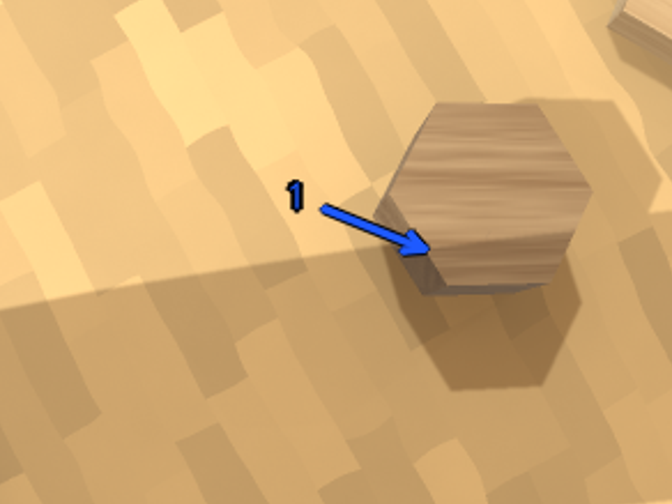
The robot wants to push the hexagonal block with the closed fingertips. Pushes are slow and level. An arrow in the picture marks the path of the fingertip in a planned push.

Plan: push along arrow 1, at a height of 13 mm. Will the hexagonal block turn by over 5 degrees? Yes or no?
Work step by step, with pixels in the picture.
The push goes from (324, 209) to (424, 249).
In the picture, it goes mostly right.
The center of mass is at (478, 203). Projected to the push's height, it's at (475, 206).
The push's line passes below the center of mass.
Pushing right, below the center of mass, turns it counterclockwise.
Answer: Yes
